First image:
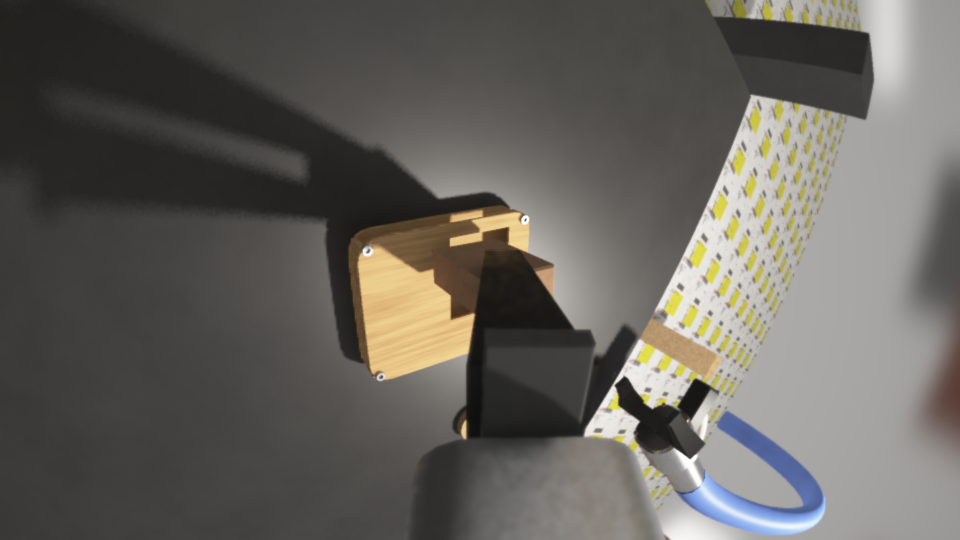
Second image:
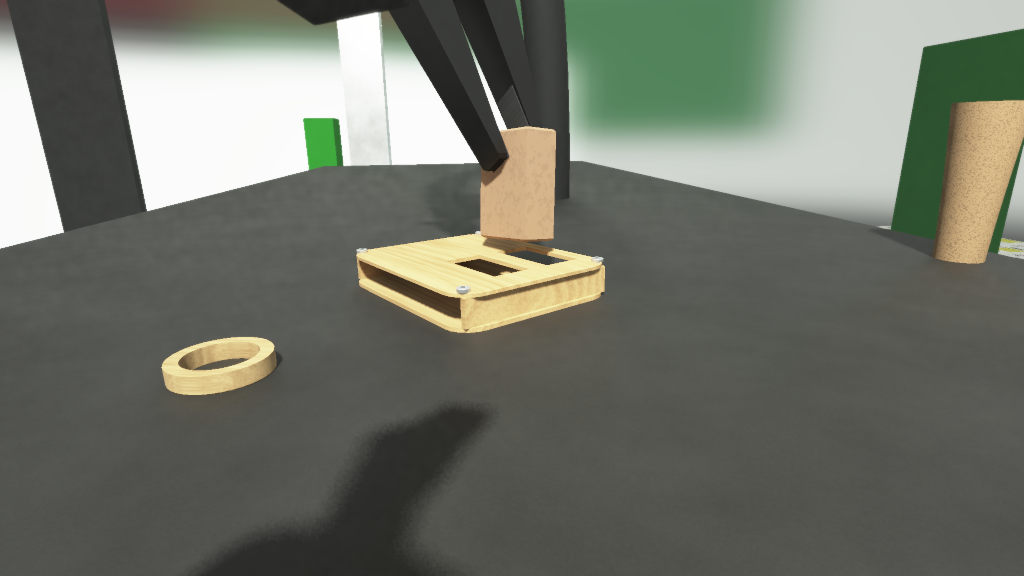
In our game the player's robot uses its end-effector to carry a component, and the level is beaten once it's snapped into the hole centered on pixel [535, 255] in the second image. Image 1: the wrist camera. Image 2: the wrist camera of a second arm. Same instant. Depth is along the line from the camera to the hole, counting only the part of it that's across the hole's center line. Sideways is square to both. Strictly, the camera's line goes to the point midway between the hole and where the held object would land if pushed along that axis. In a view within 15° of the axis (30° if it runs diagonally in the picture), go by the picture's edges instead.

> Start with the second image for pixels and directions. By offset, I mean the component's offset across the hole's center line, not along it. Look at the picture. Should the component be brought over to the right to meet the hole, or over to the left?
right
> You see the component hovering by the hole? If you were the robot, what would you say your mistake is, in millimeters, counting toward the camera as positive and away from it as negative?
-10.9 mm
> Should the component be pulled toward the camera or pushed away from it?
pulled
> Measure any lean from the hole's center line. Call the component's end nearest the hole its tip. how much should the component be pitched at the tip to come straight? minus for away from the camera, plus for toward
-6.8°
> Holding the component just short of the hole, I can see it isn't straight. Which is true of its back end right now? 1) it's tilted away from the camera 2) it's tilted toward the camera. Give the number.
1
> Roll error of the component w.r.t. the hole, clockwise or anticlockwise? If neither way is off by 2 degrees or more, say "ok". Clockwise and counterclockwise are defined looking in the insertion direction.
ok
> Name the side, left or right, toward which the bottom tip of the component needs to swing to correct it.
right
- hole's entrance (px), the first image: (480, 248)
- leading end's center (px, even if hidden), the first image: (464, 259)
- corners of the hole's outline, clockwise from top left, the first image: (449, 238), (509, 226), (507, 258), (450, 272)
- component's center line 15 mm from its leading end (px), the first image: (477, 267)
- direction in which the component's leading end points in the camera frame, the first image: [-0.48, -0.28, 0.83]
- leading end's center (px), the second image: (515, 238)
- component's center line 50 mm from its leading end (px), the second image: (517, 144)
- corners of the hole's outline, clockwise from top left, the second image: (496, 251), (525, 246), (577, 258), (547, 265)
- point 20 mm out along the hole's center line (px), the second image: (535, 217)
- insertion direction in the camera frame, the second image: [0.02, 0.96, 0.28]
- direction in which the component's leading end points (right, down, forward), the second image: [-0.01, 0.99, 0.16]
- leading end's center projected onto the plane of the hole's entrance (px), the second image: (515, 251)
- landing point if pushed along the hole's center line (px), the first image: (458, 255)
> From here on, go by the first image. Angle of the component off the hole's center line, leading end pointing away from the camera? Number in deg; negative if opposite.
6.7
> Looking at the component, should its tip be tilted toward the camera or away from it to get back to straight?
toward
